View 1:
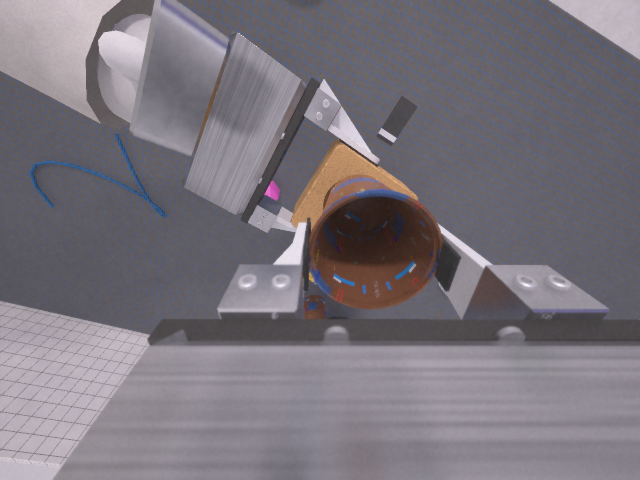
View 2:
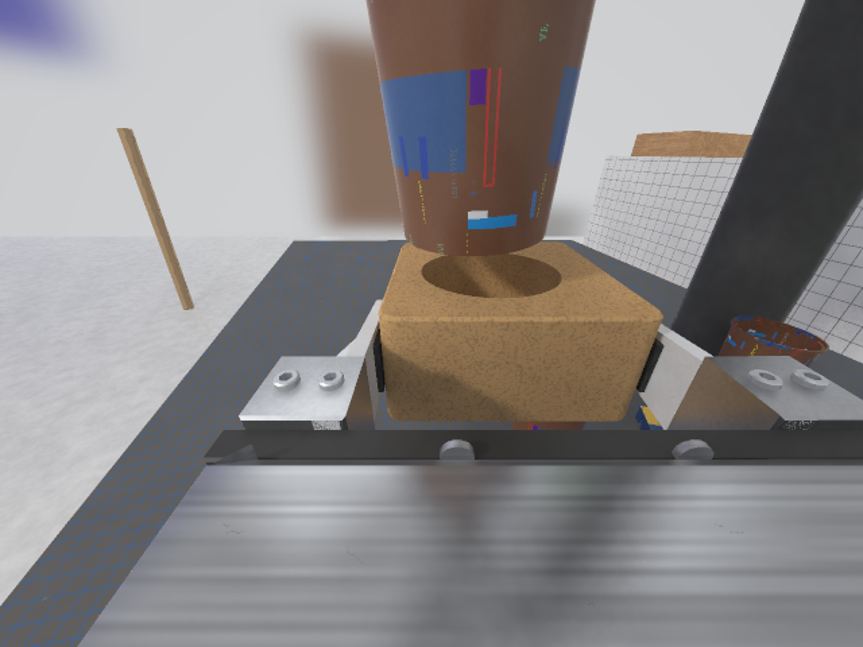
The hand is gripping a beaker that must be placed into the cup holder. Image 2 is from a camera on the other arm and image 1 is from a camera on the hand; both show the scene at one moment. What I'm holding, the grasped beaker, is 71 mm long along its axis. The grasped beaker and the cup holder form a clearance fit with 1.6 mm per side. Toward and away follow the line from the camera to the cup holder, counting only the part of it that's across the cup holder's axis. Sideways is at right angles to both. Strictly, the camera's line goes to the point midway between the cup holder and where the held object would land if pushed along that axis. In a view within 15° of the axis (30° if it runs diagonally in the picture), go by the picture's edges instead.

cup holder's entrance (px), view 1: (352, 206)
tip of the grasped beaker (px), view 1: (357, 205)
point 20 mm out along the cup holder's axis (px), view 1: (356, 218)
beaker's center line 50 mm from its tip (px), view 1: (366, 235)
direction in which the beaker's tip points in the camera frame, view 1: [0.05, -0.41, 0.91]
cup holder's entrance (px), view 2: (489, 270)
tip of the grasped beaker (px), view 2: (473, 229)
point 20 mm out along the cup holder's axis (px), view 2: (494, 204)
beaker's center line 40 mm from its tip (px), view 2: (477, 49)
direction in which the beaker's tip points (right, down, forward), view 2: [0.05, 0.83, 0.56]
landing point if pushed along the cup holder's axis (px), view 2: (471, 273)
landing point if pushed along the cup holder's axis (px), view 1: (355, 198)
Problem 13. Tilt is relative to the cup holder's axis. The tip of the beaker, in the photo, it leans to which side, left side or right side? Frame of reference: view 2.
right
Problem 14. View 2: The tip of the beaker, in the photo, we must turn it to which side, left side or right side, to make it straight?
left
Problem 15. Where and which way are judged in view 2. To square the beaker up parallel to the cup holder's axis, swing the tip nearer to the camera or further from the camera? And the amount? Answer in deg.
nearer, 6°
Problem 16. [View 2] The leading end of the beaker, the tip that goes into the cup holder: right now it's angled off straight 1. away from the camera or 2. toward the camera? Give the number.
1
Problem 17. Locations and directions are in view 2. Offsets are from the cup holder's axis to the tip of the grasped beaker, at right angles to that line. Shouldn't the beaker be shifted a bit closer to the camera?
No
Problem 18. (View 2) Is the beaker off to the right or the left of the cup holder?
It's off to the left.
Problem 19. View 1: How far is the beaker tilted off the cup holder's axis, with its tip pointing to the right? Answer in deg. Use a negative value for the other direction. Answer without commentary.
1
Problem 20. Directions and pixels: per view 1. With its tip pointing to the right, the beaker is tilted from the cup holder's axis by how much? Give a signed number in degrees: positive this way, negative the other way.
1
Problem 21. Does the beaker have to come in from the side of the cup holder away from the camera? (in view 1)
No
